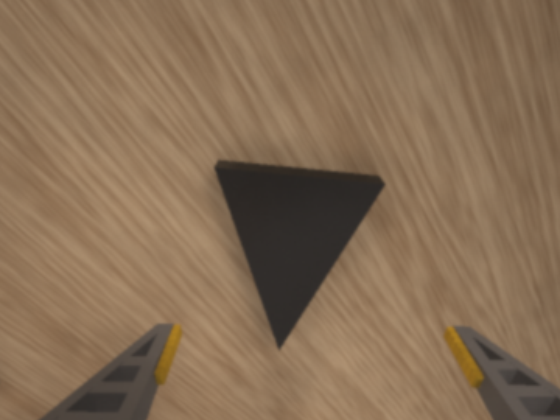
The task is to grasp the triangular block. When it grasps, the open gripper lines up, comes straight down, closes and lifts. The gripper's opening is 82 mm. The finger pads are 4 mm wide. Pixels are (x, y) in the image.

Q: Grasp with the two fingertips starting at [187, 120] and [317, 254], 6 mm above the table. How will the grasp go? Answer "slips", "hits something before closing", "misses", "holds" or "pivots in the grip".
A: hits something before closing
